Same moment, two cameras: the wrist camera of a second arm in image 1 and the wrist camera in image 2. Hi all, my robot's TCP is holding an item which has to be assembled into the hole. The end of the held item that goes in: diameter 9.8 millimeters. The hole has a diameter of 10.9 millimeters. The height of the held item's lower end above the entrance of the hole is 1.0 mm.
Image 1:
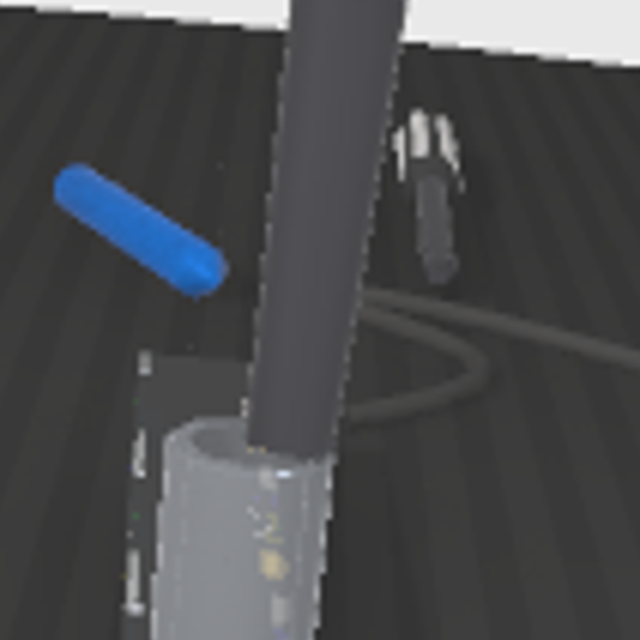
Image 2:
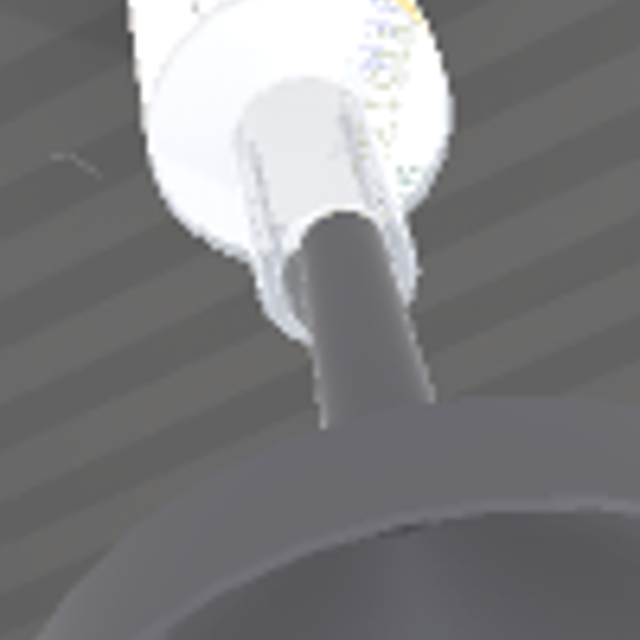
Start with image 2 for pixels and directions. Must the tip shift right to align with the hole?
No
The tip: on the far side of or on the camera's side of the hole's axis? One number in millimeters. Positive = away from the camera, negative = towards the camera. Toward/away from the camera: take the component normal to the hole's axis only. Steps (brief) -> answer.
Image 2: tip at [341, 250], hole at [338, 281]
Image 1: tip at [289, 442], hole at [250, 443]
Let g be the gap along the axis, d the offset away from image 2's camera, and s the offset to the right in image 2
s ≈ 1.0 mm
In image 2 it looks -2.6 mm out along the axis: 0.5 g + 0.87 d = -2.6
In image 1 it looks 0.4 mm out along the axis: 0.95 g + 0.06 d - 0.32 s = 0.4
Solving: g = 1.0 mm, d = -3.6 mm
So: -3.6
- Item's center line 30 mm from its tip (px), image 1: [334, 107]
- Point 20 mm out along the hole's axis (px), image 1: [271, 224]
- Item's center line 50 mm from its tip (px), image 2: [411, 564]
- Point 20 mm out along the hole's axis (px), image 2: [368, 394]
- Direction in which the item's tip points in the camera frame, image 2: [0.03, -0.58, 0.81]
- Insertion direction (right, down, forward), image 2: [0.00, -0.60, 0.80]
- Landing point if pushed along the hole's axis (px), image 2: [340, 244]
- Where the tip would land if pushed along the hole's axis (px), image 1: [288, 453]
